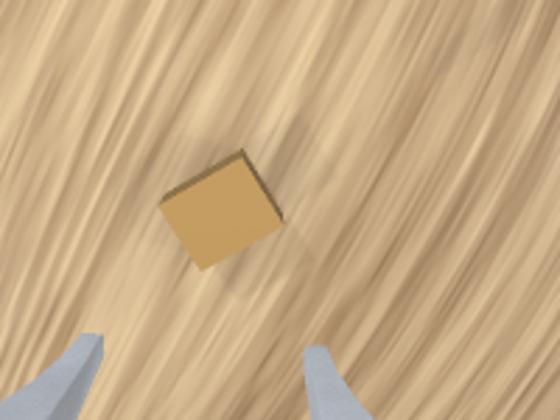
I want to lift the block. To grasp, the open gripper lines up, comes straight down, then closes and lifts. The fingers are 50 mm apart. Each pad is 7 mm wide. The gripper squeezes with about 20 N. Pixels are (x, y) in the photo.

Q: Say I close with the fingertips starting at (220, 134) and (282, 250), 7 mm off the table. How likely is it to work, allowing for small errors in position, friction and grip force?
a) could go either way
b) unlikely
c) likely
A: c
